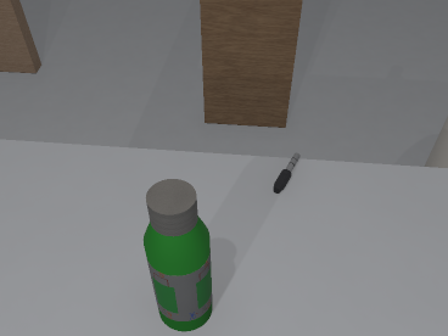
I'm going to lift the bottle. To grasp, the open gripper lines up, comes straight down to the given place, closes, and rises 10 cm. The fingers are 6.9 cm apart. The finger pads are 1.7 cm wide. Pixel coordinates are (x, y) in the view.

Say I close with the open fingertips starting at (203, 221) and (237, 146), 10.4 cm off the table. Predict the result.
A finger hits the bottle on the way in.
